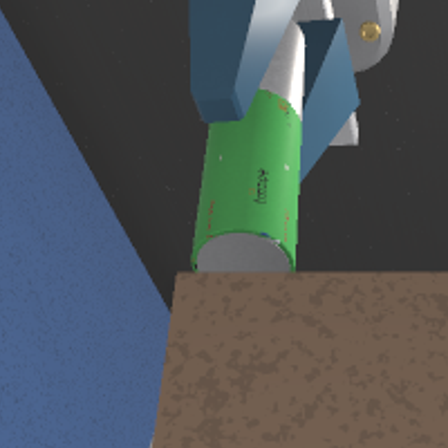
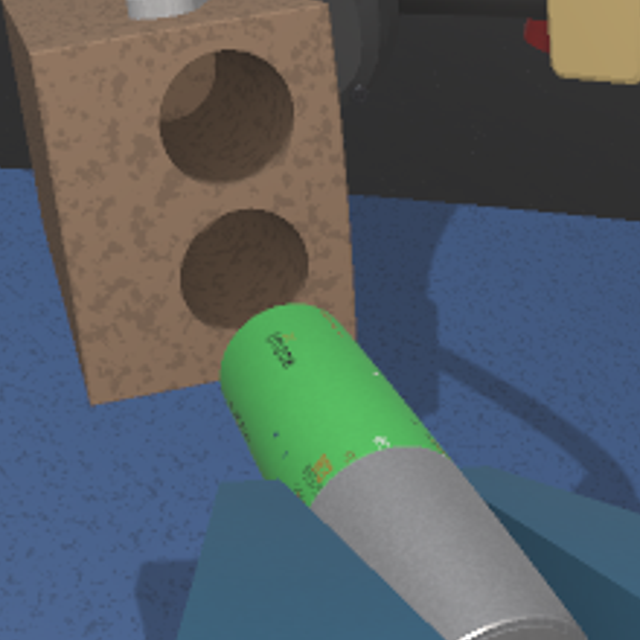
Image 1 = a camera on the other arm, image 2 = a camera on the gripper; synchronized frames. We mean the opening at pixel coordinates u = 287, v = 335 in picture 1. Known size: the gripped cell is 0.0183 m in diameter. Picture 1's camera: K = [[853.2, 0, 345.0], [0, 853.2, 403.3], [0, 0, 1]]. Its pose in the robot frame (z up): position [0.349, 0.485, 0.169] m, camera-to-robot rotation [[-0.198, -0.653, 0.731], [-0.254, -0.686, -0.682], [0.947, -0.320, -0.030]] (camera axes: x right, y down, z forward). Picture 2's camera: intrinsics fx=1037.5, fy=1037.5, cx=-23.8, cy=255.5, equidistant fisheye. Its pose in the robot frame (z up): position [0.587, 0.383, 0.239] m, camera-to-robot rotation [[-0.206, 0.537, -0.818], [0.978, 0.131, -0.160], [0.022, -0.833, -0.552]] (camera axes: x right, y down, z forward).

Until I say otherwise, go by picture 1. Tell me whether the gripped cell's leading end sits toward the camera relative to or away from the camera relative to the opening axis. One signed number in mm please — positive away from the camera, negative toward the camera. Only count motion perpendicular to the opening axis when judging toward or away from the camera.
0
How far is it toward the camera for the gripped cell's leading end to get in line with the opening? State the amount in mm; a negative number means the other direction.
0
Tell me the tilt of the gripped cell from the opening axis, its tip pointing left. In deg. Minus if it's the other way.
0
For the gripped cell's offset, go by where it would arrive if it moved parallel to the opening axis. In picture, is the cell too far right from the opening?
No
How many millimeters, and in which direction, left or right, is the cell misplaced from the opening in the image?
8 mm, left
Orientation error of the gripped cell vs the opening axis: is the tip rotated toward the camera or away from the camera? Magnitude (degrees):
Toward, 1 deg
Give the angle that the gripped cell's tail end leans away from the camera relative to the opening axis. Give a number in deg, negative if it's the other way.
+1
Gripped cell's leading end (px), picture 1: (243, 266)
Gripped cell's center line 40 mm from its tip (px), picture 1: (256, 119)
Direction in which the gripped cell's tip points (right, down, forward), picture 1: [0.00, 0.84, -0.55]
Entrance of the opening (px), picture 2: (245, 273)
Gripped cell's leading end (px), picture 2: (286, 367)
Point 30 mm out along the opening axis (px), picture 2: (311, 362)
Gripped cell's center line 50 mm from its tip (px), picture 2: (430, 598)
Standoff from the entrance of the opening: 14 mm
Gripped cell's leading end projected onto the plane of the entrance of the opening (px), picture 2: (257, 325)
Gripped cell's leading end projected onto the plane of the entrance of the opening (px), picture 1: (237, 331)
